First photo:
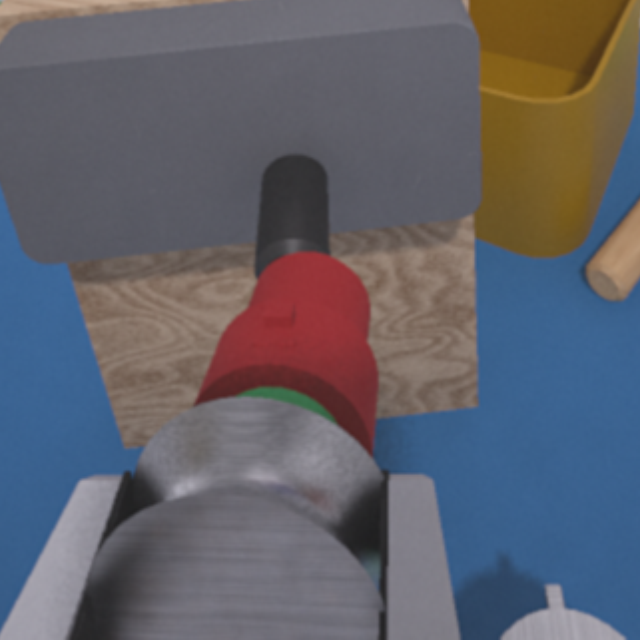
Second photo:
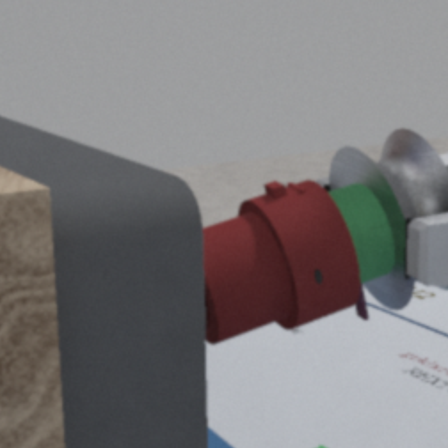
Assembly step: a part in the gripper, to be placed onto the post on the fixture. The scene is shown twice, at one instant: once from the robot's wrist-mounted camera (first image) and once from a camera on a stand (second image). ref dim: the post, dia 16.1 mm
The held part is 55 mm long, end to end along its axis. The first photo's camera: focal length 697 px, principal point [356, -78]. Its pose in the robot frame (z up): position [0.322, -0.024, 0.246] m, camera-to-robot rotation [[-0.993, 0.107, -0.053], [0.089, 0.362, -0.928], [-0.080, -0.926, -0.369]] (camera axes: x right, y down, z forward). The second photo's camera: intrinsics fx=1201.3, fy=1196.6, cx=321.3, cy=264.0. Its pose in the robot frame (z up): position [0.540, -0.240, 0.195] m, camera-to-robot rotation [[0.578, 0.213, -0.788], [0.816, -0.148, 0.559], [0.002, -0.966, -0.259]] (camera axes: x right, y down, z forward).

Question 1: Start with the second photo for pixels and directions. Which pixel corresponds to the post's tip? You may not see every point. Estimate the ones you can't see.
[170, 300]
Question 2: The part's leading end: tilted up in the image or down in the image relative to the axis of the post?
Down
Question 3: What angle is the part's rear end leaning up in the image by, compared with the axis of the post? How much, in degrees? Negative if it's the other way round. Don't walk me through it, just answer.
9.4
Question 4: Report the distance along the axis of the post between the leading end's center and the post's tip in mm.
7.2 mm
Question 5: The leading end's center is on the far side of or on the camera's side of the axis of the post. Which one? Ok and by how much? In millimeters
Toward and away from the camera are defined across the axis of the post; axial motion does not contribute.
3.8 mm to the far side
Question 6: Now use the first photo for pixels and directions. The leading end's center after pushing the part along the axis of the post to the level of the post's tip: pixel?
[311, 275]
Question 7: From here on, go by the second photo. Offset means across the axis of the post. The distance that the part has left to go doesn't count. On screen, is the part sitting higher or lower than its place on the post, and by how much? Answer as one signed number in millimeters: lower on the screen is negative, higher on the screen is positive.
+1.0 mm
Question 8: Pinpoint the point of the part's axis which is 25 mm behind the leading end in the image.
[301, 253]
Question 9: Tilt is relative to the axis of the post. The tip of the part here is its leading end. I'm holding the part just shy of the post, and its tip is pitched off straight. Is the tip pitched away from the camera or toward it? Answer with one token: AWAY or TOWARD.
AWAY
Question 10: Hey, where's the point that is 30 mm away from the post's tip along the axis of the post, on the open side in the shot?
[297, 278]
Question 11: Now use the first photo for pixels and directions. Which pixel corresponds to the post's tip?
[292, 276]
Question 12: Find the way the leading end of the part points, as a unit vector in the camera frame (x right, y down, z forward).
[0.10, -0.16, 0.98]
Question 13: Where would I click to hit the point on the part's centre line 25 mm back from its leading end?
[286, 413]
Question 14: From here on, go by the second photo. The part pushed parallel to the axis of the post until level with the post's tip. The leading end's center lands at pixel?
[161, 297]
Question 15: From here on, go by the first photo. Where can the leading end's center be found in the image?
[311, 305]
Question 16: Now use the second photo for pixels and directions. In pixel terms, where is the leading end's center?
[193, 291]
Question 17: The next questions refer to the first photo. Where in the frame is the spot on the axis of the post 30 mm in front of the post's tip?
[288, 427]
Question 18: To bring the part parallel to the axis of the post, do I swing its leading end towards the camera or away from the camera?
Towards
